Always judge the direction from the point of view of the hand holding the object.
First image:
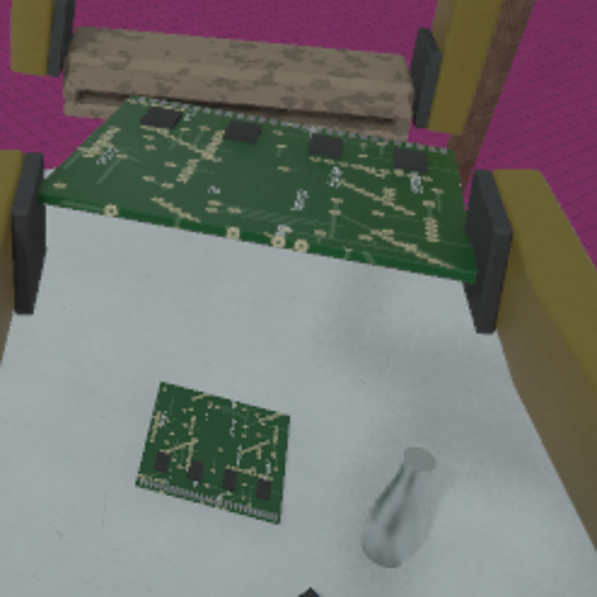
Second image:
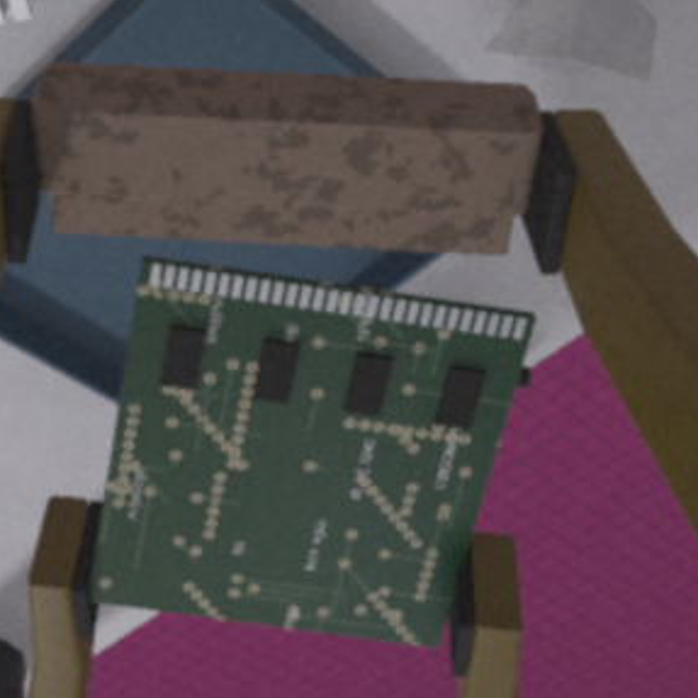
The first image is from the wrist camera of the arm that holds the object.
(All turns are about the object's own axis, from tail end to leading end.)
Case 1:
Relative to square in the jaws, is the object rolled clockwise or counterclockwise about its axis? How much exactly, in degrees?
5.8 degrees clockwise

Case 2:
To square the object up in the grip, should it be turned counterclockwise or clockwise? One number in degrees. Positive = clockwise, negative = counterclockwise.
-5.8
